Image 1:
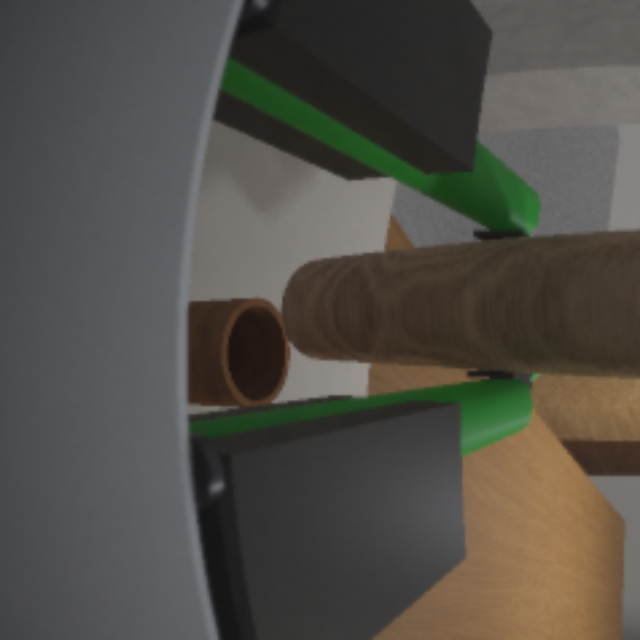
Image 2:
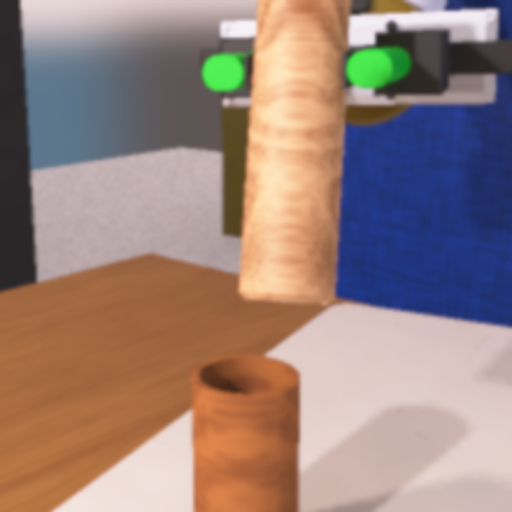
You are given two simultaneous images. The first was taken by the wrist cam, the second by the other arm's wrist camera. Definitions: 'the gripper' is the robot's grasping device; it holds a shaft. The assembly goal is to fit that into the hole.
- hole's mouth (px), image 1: (257, 353)
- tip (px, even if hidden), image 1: (318, 309)
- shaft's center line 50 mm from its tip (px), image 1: (427, 306)
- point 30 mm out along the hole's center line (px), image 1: (327, 353)
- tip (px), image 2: (286, 301)
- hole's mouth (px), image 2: (245, 374)
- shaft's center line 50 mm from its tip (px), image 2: (295, 143)
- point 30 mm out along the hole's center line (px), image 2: (245, 285)
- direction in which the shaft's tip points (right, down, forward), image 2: [-0.07, 0.99, -0.09]
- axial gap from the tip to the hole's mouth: 26 mm
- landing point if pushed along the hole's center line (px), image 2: (285, 379)
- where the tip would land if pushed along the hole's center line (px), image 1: (258, 311)
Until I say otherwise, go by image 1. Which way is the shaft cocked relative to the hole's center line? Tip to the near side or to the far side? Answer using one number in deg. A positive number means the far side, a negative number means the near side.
19
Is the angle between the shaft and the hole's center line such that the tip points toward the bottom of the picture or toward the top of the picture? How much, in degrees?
up, 1 degree
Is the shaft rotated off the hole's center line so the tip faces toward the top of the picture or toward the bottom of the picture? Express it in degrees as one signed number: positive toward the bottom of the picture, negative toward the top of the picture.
-1
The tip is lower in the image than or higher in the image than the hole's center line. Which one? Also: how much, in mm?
higher, 13 mm
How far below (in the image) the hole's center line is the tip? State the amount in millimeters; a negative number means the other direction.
-13
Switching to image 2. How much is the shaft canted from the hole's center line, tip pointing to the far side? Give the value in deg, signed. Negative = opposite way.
-19
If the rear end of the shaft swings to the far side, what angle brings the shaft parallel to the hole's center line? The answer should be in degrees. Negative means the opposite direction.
-19
